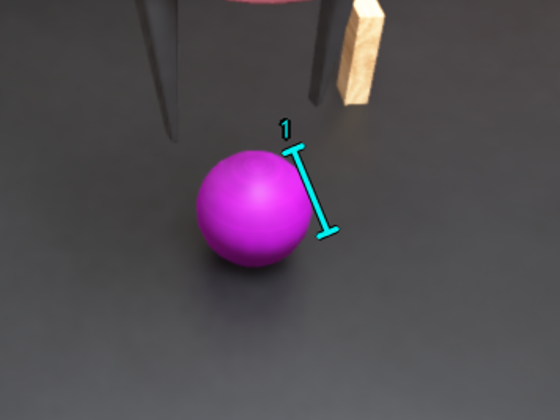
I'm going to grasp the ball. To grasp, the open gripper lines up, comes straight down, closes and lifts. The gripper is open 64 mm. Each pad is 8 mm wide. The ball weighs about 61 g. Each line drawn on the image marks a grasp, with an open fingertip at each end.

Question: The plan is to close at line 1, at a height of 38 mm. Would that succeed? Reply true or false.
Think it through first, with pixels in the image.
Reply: Open fingertips: (293, 149) and (327, 232)
Way in: clear.
The fingers overlap it by 6 mm from their tips.
They only catch its edge, so the first finger pushes it aside.
Answer: false
